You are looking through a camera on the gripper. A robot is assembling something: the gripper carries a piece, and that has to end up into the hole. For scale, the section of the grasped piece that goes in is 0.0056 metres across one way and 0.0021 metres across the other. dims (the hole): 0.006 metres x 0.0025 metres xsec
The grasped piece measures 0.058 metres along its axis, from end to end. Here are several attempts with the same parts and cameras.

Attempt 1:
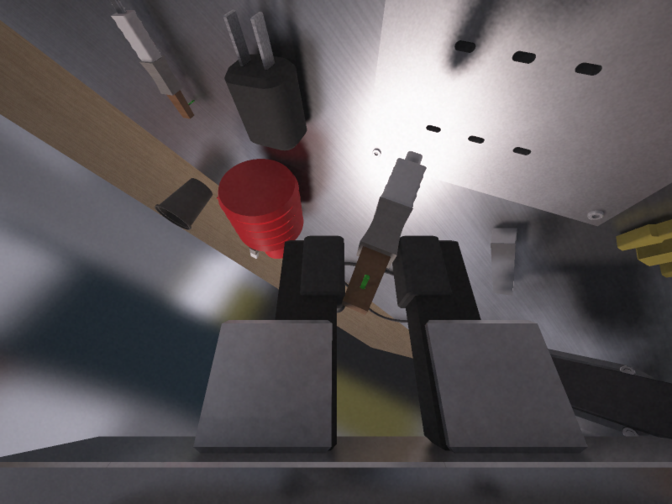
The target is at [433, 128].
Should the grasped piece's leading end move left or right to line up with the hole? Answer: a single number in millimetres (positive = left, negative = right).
-3
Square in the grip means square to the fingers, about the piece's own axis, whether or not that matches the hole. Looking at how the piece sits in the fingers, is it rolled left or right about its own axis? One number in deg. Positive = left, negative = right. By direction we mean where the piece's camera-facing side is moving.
-2.1

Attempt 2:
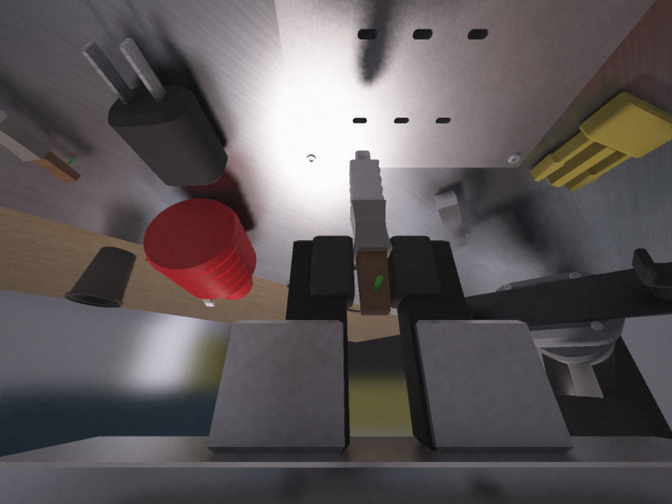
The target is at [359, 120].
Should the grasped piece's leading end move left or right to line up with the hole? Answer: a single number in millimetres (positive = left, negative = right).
0
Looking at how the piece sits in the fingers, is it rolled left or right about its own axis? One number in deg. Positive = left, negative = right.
0.0

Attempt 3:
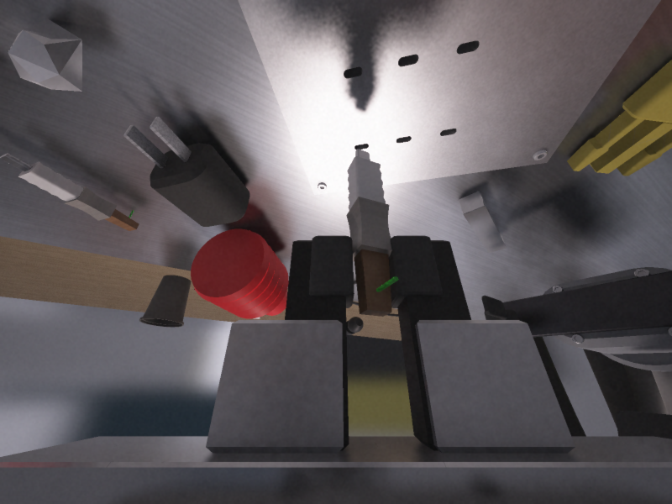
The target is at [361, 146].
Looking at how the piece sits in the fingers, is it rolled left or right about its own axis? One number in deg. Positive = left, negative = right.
-20.3

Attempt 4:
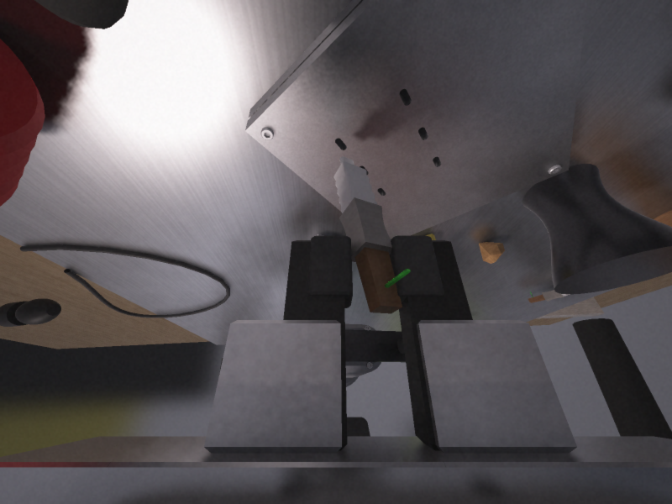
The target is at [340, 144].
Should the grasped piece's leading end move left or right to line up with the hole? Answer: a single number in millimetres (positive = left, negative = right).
1
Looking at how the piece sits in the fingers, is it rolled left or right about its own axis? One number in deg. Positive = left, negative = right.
-27.8

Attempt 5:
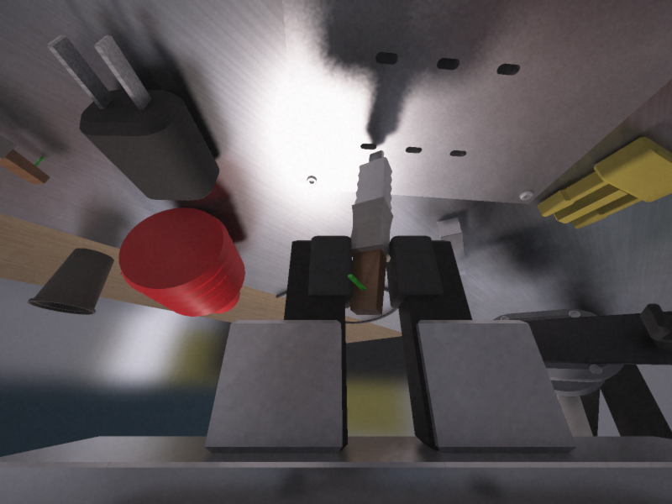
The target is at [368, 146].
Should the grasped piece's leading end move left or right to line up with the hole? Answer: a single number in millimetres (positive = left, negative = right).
3
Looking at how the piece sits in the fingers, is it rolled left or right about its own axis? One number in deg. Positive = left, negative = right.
28.7

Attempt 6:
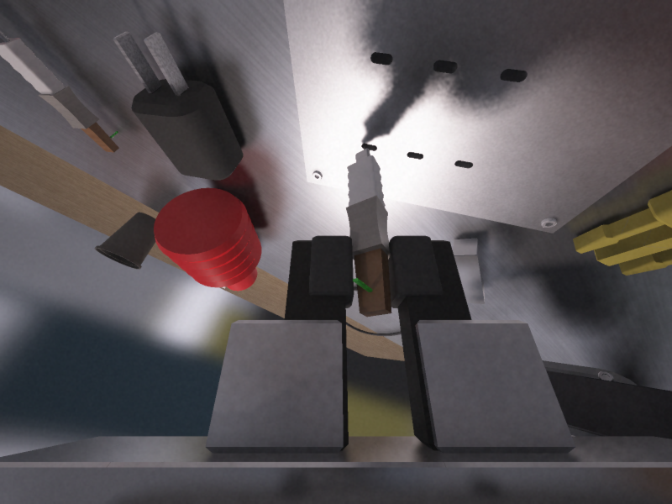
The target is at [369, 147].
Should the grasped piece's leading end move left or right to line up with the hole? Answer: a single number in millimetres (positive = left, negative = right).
-2
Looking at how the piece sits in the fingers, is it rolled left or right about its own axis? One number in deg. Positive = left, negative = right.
31.5

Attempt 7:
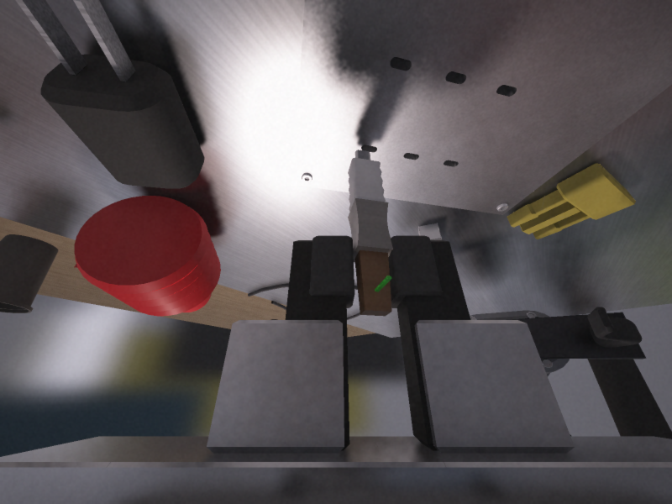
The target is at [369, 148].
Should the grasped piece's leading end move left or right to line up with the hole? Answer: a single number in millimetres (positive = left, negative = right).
-3
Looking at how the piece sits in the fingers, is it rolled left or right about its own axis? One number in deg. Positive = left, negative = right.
-10.8
